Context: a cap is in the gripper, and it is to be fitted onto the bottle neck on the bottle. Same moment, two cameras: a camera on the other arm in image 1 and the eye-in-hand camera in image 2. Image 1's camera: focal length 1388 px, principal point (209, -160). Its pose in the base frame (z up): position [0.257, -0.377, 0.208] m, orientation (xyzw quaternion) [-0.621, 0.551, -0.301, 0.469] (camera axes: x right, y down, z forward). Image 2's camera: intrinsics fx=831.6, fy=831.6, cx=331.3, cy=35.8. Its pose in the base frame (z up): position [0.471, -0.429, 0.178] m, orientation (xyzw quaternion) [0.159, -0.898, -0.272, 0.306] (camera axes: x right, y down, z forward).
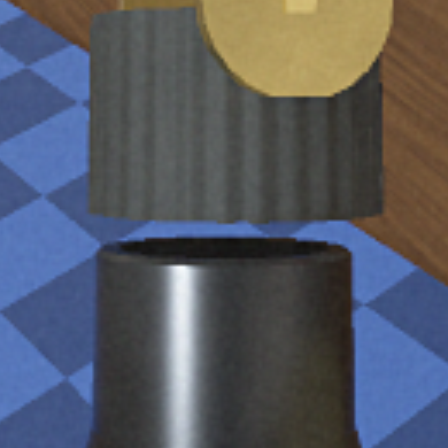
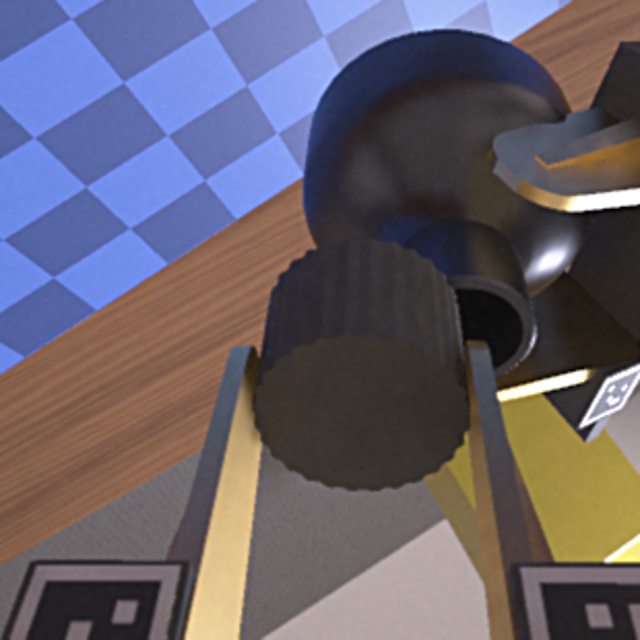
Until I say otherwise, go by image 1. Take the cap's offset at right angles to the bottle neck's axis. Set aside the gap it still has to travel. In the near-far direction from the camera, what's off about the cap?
It's too far from the camera.
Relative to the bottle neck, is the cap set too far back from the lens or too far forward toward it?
Too far back from the lens, 18 mm.
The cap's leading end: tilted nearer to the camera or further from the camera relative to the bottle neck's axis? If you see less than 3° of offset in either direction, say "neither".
neither
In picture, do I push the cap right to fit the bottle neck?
No
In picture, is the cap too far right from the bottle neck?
Yes
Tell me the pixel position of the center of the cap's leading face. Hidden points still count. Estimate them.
(235, 211)
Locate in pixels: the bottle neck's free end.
(223, 247)
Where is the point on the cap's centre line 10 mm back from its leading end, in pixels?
(235, 115)
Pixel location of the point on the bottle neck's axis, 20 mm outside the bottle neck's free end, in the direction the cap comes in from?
(223, 31)
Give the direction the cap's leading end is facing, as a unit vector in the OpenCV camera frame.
[0.00, 0.98, -0.19]
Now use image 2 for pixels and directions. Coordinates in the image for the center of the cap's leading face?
(362, 314)
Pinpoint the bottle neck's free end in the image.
(465, 333)
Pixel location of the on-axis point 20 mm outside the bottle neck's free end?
(478, 433)
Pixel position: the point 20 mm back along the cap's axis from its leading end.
(360, 414)
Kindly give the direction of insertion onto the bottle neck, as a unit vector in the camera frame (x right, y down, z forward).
[0.05, -0.42, 0.91]
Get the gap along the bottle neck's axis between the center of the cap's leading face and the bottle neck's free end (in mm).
2 mm
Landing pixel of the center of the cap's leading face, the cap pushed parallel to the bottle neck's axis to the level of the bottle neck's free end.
(362, 305)
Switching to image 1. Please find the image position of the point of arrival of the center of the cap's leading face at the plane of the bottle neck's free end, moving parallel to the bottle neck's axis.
(235, 230)
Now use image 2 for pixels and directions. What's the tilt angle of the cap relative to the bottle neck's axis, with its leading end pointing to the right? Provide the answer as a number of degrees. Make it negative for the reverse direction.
0.0
